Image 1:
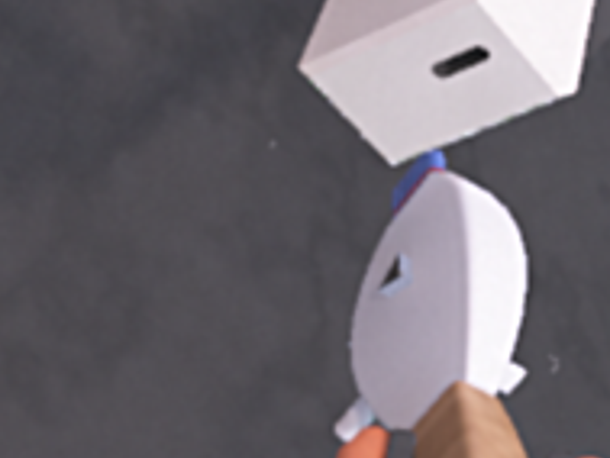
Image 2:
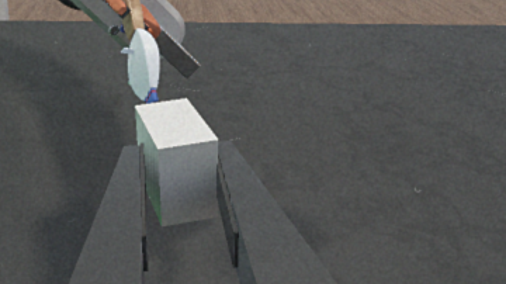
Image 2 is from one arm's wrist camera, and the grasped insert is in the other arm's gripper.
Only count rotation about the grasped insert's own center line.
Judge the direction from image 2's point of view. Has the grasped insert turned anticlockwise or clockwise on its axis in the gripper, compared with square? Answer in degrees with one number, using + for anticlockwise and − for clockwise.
29

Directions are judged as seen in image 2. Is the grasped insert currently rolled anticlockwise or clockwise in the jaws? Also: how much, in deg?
anticlockwise, 29°

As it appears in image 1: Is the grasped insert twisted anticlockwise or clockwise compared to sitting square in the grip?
clockwise

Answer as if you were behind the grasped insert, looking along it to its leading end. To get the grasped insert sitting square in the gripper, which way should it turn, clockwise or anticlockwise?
anticlockwise
